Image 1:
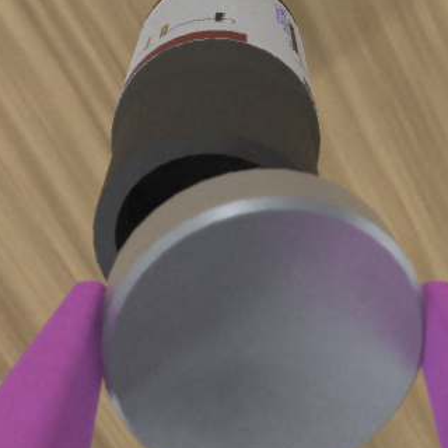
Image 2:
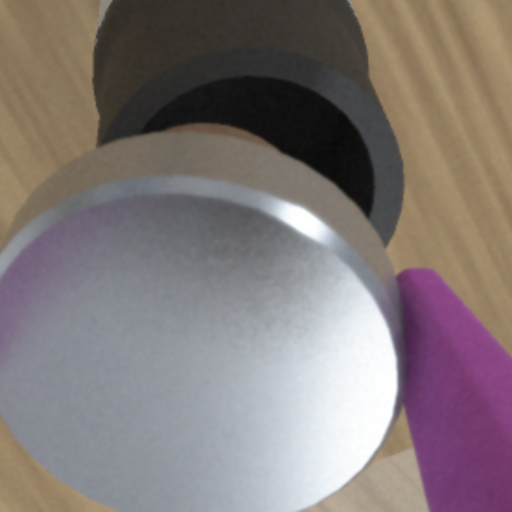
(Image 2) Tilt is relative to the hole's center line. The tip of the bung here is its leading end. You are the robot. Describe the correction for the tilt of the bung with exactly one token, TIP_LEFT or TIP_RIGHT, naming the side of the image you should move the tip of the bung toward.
TIP_LEFT
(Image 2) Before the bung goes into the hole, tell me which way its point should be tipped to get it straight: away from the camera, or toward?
Away
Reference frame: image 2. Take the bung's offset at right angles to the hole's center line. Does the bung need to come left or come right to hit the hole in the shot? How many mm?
Right, 4.4 mm
